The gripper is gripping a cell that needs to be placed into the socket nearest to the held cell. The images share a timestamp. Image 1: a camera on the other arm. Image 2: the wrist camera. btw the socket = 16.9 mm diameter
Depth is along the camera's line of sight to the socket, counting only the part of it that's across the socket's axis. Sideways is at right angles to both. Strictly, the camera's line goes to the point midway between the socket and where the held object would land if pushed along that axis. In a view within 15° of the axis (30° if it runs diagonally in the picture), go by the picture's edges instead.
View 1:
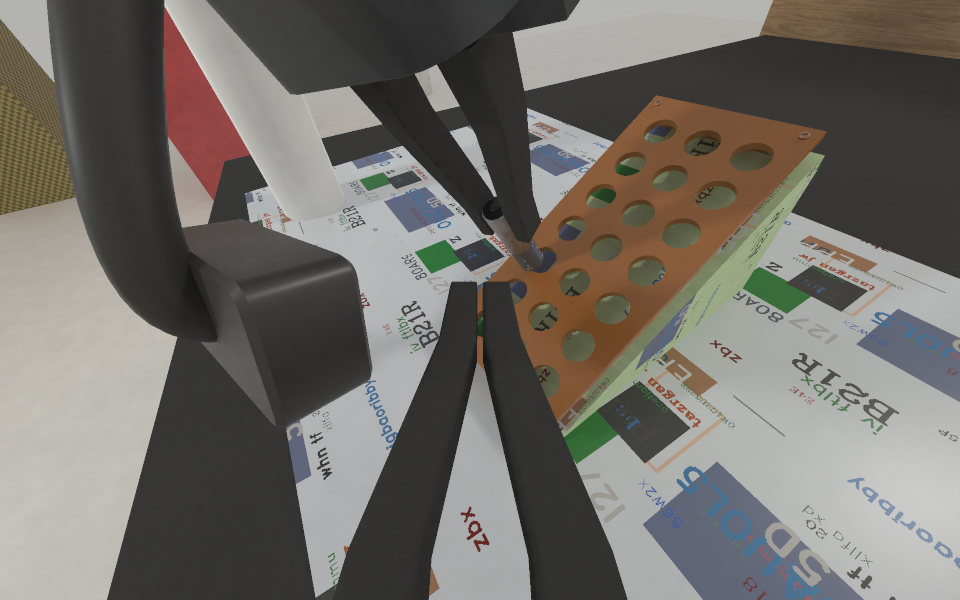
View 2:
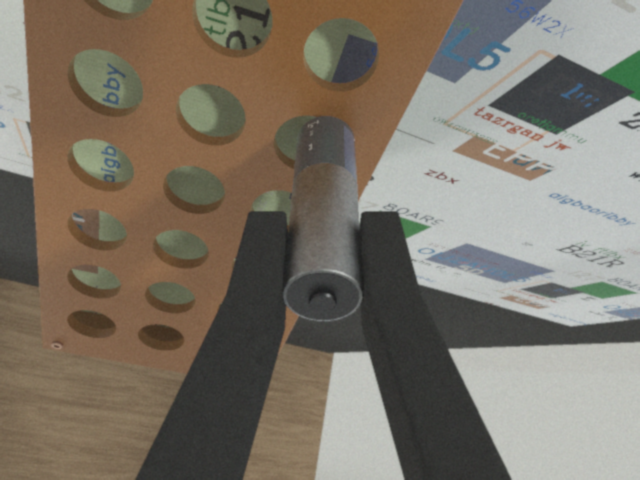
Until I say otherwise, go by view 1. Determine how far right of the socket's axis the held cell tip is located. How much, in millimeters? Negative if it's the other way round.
-5

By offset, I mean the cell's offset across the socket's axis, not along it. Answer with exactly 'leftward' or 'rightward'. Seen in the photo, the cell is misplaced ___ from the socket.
leftward

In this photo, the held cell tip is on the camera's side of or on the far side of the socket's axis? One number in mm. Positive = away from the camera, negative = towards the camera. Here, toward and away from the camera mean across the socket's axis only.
+2

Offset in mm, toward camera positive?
-2 mm

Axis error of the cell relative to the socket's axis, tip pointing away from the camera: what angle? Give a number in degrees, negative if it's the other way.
+1

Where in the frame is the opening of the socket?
(542, 259)

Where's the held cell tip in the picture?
(531, 260)

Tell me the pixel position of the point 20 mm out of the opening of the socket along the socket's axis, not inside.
(530, 241)

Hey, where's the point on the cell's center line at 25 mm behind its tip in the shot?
(515, 237)

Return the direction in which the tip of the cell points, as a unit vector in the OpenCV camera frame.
[0.45, 0.39, 0.80]

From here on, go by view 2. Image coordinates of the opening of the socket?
(306, 144)

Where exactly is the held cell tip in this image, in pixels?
(325, 140)

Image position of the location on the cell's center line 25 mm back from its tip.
(324, 206)

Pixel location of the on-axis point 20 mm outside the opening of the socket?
(304, 194)

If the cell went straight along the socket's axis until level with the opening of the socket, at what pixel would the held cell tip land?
(325, 135)

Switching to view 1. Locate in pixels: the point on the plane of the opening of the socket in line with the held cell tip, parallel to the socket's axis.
(533, 262)

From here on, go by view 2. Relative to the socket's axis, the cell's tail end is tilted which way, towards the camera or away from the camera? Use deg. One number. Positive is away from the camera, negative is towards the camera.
0
